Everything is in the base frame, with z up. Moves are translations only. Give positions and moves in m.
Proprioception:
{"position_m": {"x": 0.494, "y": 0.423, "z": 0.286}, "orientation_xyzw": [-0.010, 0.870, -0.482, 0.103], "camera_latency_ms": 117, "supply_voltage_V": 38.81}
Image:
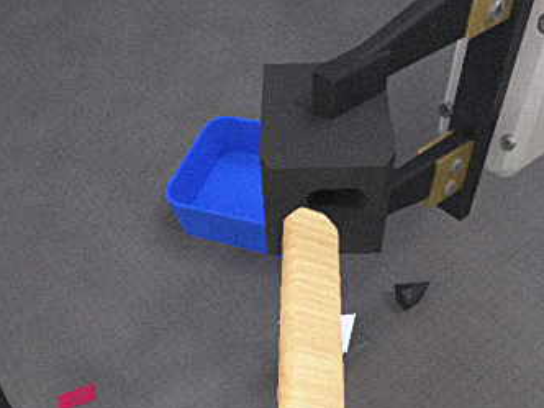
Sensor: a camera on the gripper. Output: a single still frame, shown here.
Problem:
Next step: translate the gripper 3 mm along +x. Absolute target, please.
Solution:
{"x": 0.497, "y": 0.423, "z": 0.286}
